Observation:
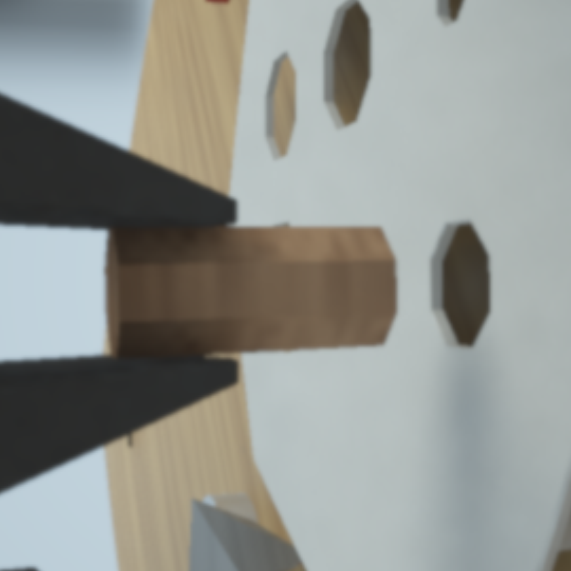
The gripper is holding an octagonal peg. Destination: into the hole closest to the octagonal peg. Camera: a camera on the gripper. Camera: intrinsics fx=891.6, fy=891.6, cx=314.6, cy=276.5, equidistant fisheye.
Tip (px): (372, 285)
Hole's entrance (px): (457, 284)
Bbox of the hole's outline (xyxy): [429, 221, 489, 348]
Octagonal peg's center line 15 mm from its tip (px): (235, 289)
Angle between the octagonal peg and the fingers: 29°
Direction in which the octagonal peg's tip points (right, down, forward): [0.94, -0.02, 0.33]
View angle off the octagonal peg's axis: 67°
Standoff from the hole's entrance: 12.0 mm
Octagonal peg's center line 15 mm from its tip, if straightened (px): (235, 286)
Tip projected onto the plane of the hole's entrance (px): (471, 285)
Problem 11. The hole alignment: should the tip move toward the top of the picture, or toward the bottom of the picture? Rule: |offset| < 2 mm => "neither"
neither
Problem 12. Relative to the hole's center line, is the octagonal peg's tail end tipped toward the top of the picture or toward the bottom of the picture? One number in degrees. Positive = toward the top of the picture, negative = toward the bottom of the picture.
-1
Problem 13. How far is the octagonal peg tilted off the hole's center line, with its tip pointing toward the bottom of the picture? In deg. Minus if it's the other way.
-1
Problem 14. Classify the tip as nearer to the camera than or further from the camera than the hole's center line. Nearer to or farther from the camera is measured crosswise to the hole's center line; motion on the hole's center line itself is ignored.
Nearer
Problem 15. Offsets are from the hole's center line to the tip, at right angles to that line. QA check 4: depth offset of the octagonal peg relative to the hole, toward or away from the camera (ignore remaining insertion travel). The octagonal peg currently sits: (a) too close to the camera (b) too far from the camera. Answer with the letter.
a
